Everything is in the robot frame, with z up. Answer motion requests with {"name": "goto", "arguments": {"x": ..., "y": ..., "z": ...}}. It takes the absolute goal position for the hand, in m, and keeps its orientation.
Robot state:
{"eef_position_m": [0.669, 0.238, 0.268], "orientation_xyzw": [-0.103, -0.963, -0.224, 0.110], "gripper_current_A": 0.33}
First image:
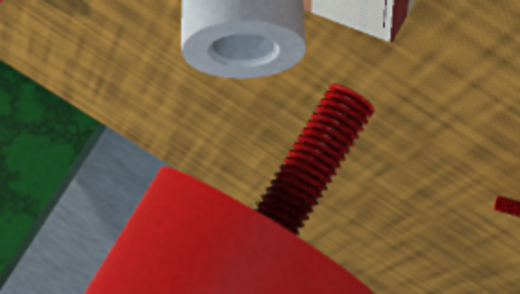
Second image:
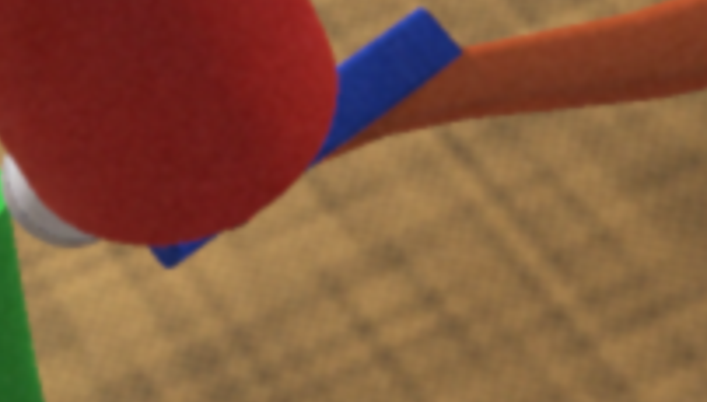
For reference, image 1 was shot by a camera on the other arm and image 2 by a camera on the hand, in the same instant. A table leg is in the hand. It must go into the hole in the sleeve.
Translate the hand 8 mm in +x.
{"name": "goto", "arguments": {"x": 0.677, "y": 0.238, "z": 0.268}}
